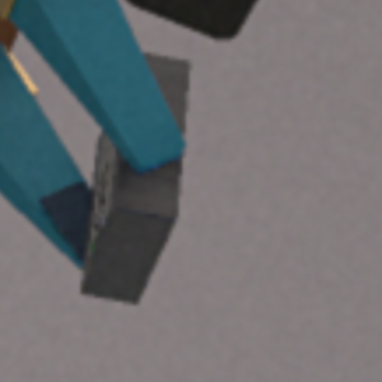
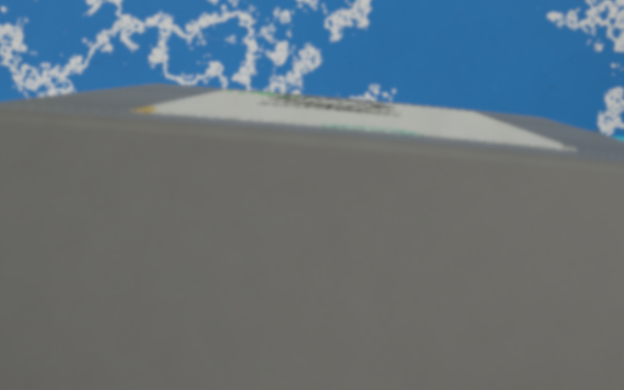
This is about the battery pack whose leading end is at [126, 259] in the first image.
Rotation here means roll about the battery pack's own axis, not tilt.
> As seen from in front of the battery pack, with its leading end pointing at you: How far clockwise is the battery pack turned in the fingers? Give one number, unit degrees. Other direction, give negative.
-5
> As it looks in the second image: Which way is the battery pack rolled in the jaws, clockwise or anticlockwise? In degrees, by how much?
5 degrees clockwise
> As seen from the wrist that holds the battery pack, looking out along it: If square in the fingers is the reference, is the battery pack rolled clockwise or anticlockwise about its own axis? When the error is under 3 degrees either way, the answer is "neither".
Clockwise
